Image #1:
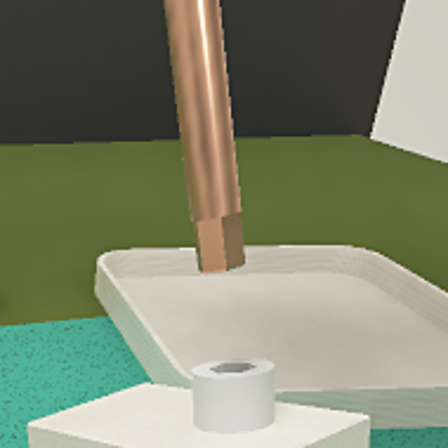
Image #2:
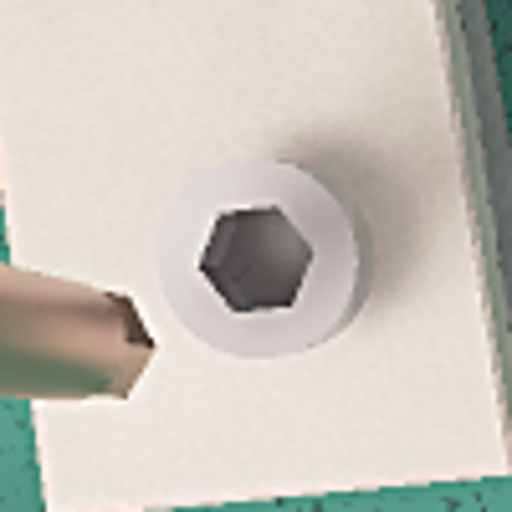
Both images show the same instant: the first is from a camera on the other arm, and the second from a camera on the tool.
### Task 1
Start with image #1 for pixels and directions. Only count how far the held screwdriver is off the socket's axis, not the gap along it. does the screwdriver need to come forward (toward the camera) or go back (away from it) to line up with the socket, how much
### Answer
back, 10.7 mm
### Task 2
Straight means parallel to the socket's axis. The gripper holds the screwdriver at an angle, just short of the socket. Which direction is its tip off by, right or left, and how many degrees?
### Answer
Right, 5 degrees
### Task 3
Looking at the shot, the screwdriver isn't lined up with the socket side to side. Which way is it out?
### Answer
Left
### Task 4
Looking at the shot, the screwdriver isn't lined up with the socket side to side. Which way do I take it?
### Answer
Right
